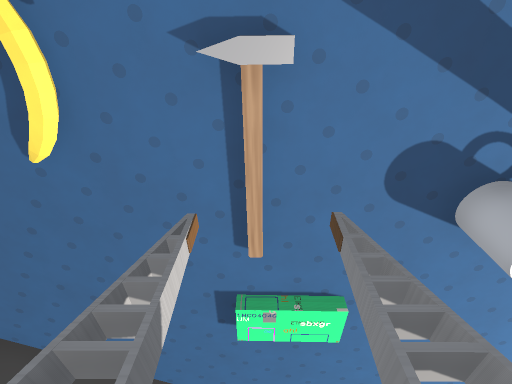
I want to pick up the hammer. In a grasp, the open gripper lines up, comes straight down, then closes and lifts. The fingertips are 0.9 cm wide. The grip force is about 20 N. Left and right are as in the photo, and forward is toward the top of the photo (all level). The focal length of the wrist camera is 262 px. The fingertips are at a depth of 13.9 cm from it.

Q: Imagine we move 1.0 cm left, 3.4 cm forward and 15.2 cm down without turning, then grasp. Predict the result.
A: It's held firmly, and lifts cleanly.

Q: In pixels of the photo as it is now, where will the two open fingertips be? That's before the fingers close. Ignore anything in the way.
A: [216, 93] and [289, 92]

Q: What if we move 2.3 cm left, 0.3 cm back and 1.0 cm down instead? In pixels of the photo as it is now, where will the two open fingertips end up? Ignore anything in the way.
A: [161, 214] and [284, 212]

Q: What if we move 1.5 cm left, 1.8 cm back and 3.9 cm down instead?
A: [190, 206] and [291, 205]
